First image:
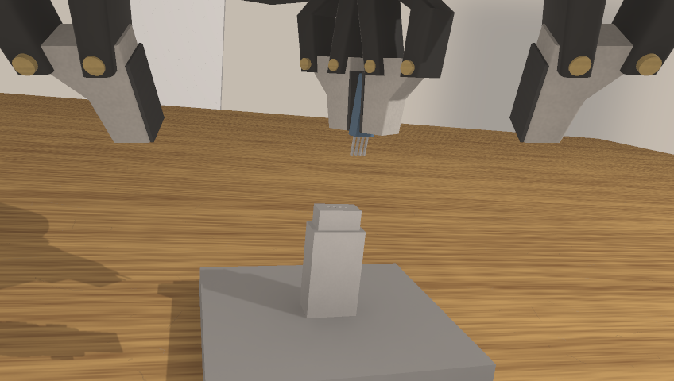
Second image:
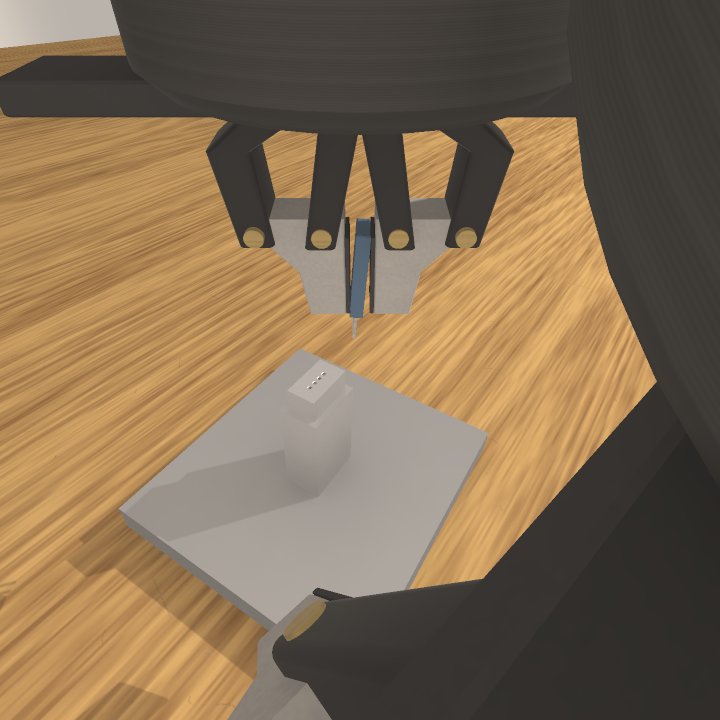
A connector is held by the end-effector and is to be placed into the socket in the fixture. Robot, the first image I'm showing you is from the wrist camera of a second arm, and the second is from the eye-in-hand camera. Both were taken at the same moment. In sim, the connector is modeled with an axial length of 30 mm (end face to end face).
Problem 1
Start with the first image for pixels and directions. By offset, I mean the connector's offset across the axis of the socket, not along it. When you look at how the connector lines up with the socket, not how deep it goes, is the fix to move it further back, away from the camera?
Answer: Yes
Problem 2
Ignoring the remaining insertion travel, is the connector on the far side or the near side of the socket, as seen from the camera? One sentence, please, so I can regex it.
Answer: It is on the near side.
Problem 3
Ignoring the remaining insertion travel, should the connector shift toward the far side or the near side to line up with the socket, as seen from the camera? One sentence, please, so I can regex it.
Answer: It should shift toward the far side.
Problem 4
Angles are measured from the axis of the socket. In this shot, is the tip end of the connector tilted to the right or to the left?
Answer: It's tilted to the left.
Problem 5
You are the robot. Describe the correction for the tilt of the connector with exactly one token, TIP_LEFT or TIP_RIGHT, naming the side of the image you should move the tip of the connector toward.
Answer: TIP_RIGHT
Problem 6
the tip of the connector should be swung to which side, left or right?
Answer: right
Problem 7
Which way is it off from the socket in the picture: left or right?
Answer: Right
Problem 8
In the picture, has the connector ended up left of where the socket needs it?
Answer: No
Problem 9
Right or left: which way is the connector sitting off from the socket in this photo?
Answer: right
